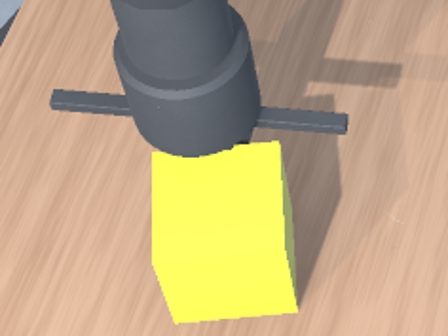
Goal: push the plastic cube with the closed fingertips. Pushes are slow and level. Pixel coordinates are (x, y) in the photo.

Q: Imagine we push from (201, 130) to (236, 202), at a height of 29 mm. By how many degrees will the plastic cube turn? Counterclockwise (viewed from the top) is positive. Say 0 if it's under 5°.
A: -12
